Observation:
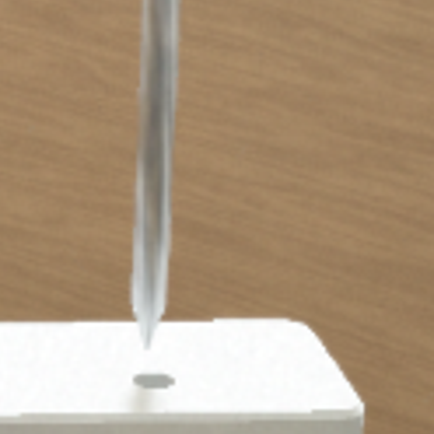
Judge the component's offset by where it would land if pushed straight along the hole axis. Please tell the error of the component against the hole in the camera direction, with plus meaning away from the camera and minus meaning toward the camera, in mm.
+2.8 mm
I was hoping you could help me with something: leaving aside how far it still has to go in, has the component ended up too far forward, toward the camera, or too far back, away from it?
back
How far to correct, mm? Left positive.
-0.7 mm
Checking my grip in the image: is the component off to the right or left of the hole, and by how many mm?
Left, 0.7 mm
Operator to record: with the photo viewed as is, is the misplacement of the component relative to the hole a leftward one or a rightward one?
Leftward
